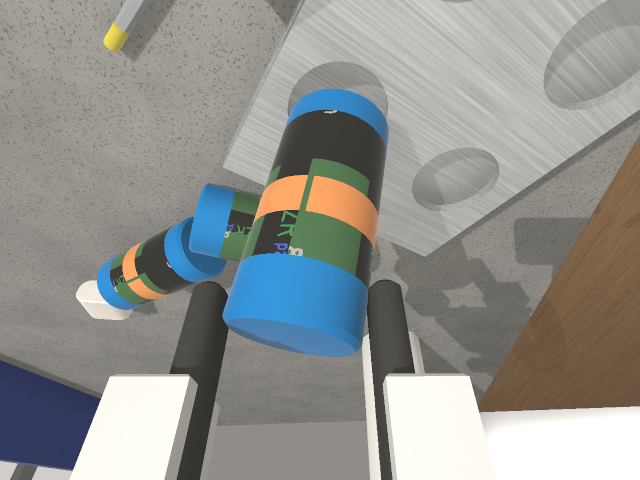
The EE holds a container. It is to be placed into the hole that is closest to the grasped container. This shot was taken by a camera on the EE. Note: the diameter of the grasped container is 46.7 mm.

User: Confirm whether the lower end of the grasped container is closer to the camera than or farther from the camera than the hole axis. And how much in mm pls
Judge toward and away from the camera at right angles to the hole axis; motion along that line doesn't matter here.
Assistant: Farther, 0.6 mm

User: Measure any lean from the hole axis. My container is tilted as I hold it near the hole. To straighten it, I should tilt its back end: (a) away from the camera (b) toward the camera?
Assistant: b

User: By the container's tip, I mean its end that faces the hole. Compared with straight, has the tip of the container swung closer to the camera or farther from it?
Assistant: closer
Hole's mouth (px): (337, 113)
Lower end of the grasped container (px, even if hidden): (338, 130)
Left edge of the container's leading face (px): (294, 127)
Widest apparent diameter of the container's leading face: 92 px
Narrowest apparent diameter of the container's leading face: 71 px
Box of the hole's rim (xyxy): [287, 61, 387, 154]
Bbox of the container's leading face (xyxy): [293, 89, 384, 162]
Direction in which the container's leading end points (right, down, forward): [0.19, -0.86, 0.47]

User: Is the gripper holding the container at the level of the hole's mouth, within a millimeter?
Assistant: No
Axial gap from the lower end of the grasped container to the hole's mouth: 13.5 mm
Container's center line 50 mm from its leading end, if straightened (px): (341, 206)
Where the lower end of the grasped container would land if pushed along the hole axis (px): (337, 114)
